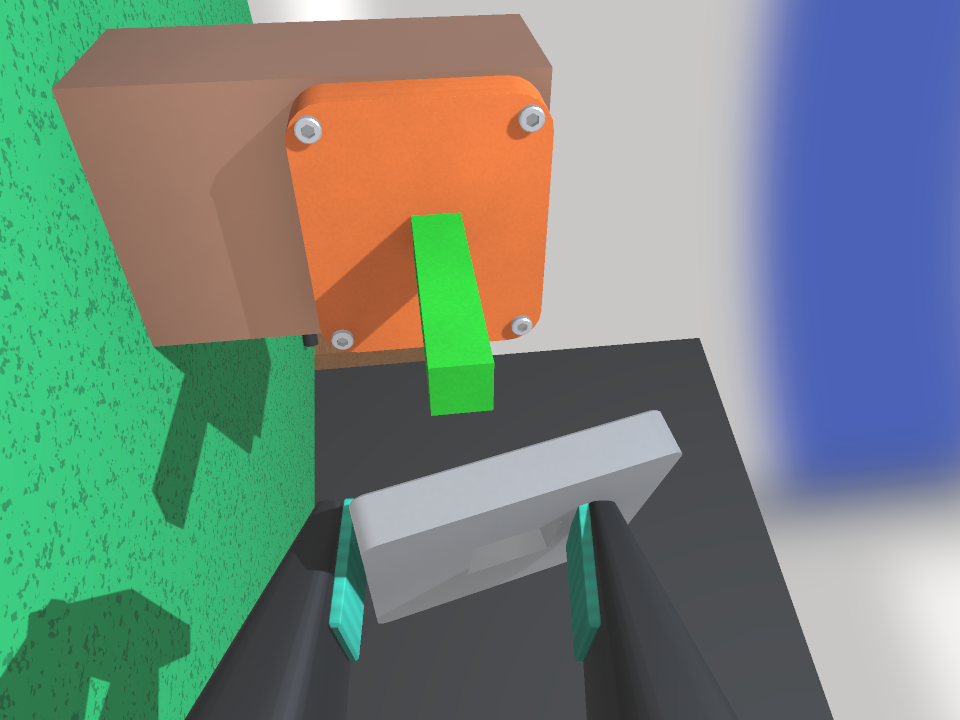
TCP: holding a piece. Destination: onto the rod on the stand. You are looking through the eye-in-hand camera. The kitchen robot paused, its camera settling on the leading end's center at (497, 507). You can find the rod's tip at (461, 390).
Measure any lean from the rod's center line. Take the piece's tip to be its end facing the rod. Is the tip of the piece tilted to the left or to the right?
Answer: The tip is tilted to the left.

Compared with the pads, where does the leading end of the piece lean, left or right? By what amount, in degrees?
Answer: Left, 19°

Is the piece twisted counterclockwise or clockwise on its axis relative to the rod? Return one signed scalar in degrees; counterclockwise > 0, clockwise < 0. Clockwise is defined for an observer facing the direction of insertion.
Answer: 0

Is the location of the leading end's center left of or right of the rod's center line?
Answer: Right

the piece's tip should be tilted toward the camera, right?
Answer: no

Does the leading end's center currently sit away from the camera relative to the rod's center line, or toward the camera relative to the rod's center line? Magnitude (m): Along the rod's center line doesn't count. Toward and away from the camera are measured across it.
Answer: Toward, 0.0073 m

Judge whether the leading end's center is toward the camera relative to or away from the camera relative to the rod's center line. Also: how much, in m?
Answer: Toward, 0.0073 m
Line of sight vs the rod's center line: 43°
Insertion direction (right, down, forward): [-0.13, -0.65, 0.75]
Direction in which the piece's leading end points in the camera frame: [-0.33, -0.82, 0.47]
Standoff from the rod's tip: 0.0335 m
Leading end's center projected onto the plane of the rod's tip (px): (470, 358)
